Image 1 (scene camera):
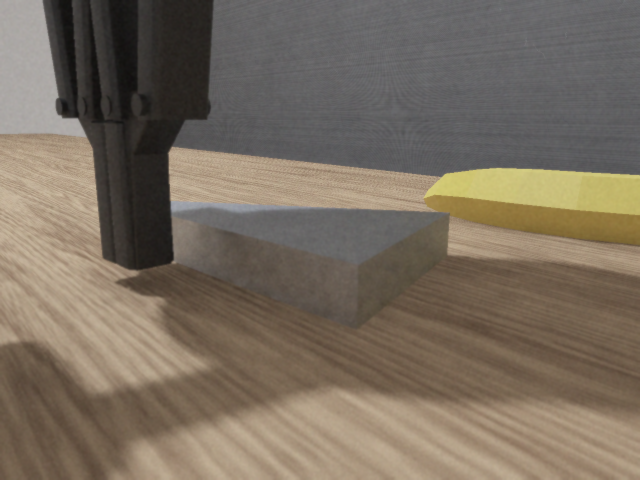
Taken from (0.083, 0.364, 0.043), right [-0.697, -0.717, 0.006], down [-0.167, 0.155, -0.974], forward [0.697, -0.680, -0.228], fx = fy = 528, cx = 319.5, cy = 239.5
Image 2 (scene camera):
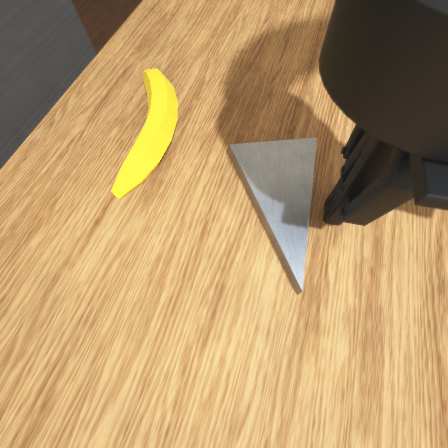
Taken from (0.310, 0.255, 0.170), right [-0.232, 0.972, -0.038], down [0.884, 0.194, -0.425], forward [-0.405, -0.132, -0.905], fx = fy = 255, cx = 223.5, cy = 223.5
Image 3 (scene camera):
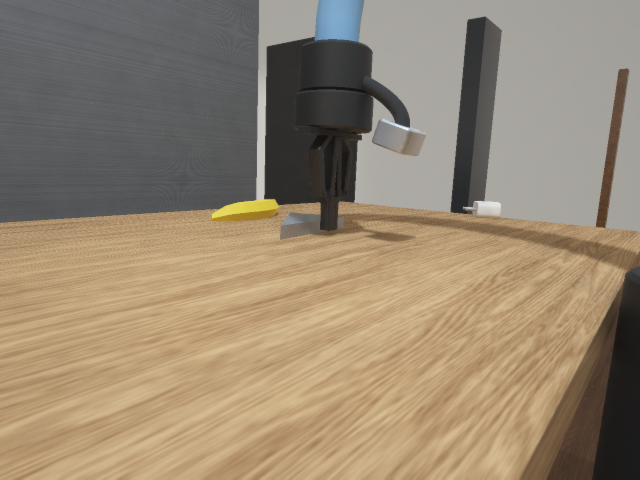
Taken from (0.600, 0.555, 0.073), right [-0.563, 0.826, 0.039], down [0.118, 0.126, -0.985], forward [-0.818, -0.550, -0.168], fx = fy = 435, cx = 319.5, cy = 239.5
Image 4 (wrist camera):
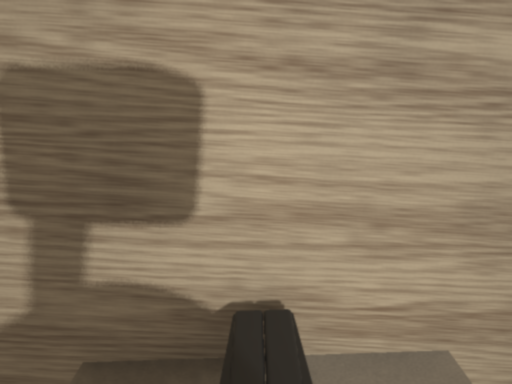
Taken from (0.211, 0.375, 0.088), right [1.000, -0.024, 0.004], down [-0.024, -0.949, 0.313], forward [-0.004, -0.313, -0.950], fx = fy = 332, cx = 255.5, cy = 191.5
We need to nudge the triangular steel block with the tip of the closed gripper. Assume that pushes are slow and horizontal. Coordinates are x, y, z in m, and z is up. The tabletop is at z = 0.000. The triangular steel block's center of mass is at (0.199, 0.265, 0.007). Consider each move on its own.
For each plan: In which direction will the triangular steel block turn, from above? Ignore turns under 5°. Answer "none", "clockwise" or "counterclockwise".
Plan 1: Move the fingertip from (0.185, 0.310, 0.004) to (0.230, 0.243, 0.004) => clockwise
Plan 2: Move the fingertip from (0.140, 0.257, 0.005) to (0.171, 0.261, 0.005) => none
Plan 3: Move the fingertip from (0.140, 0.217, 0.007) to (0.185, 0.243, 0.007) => counterclockwise
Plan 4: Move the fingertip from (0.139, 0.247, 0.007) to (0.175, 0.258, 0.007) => none
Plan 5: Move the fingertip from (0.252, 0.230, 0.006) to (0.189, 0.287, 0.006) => counterclockwise
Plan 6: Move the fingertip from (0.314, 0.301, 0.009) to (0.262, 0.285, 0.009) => none
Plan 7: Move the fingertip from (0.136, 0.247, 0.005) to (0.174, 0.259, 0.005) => none
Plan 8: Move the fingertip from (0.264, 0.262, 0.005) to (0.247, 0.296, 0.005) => counterclockwise
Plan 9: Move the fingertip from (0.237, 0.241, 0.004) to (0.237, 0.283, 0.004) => counterclockwise
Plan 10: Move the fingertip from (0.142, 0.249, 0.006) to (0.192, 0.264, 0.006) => none
